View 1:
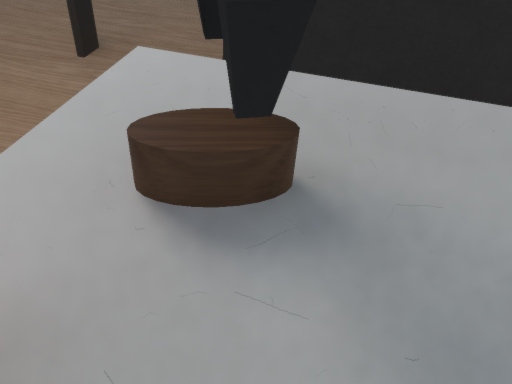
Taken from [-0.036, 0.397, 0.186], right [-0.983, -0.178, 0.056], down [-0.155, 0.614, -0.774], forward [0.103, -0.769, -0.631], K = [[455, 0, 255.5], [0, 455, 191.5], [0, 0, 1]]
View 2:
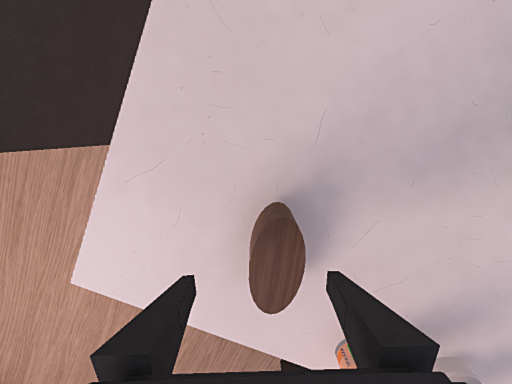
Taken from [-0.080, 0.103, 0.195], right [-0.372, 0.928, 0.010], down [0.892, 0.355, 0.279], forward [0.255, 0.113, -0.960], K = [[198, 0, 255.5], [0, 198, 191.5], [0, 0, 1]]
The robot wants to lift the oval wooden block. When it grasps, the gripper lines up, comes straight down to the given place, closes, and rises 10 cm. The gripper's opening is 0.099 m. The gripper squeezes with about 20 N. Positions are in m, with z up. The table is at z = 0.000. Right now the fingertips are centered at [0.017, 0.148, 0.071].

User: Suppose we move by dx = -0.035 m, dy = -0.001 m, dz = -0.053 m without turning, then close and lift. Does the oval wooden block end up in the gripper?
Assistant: Yes

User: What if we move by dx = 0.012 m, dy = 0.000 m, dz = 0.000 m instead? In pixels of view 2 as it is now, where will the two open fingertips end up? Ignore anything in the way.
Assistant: [191, 295] and [319, 292]

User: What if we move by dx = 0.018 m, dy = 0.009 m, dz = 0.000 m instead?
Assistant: [200, 305] and [326, 302]
